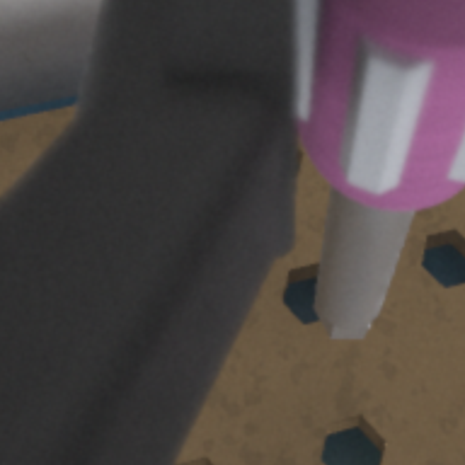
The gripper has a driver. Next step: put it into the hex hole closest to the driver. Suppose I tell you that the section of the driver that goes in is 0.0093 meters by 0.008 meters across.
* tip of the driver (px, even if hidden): x=345, y=308
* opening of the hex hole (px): x=311, y=293
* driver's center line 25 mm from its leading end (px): x=356, y=265
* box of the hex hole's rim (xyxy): [282, 263, 340, 324]
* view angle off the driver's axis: 12.0°
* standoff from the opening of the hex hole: 12.9 mm
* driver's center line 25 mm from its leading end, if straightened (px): x=360, y=239
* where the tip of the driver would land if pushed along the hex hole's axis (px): x=339, y=339
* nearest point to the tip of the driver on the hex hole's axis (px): x=316, y=261
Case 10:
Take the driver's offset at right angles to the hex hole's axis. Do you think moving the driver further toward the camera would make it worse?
Yes
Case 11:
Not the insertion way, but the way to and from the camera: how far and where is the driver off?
5.6 mm too close to the camera
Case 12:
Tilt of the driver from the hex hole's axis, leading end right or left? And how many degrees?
0.0°
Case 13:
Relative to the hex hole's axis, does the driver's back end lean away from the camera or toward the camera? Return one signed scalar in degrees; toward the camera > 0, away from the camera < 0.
7.5
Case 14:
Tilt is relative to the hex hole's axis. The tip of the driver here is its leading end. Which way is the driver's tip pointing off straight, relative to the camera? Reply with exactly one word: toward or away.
away
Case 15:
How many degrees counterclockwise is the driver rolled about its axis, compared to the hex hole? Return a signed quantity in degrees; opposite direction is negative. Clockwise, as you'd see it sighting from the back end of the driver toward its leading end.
-14.0
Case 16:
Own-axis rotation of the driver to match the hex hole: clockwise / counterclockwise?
counterclockwise
